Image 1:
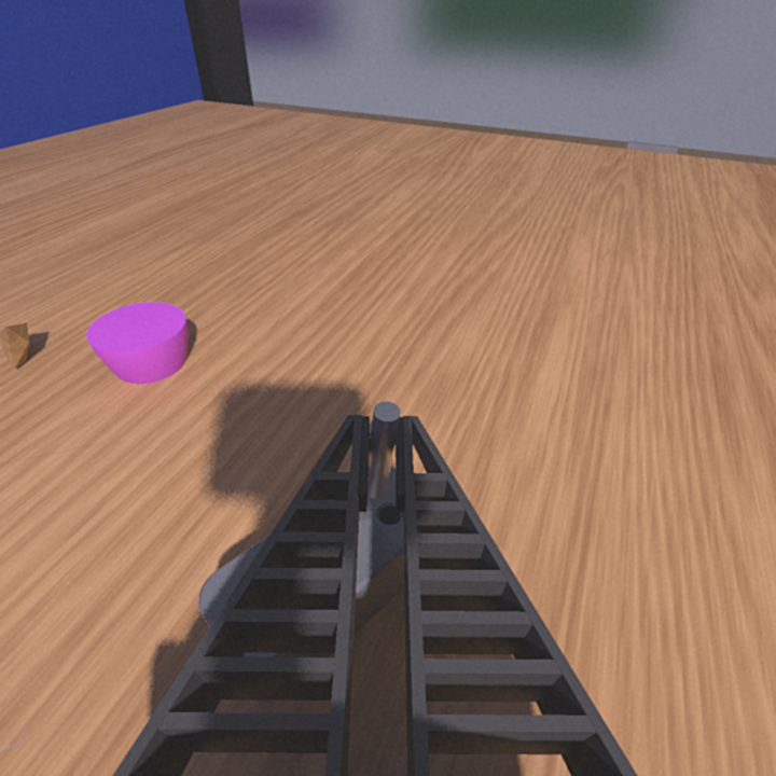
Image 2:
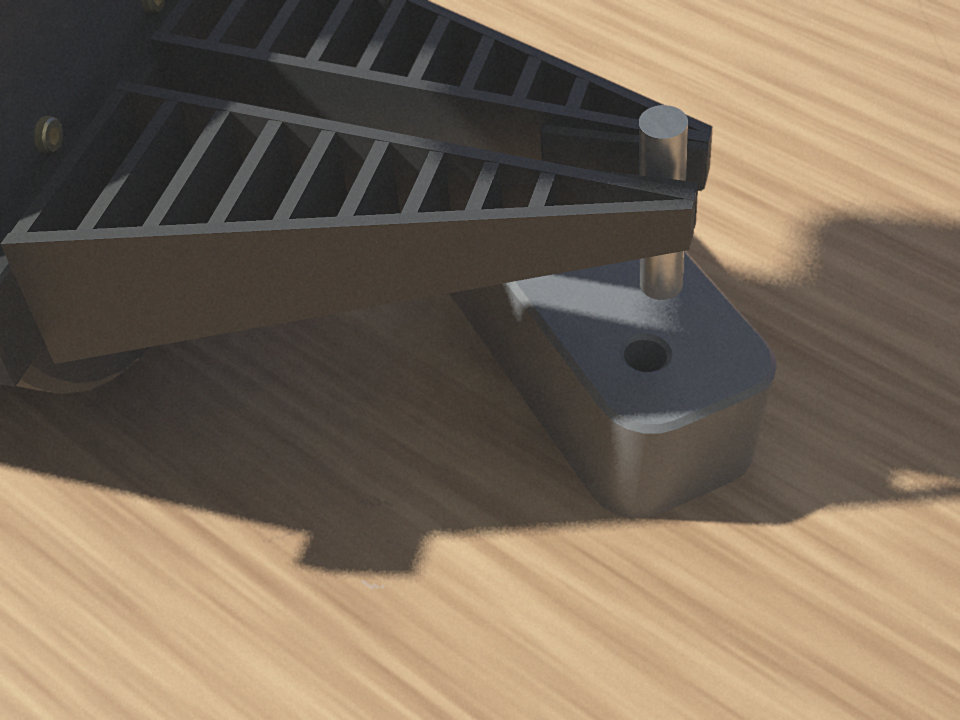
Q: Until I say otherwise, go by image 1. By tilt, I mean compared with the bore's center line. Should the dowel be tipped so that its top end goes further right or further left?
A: left

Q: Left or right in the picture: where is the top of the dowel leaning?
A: Right

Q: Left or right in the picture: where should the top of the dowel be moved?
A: Left

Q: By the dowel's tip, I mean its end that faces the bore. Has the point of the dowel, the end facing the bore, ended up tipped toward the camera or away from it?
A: Away from it

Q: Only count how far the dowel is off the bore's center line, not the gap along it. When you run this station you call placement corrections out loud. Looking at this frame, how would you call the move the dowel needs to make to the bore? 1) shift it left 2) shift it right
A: 2
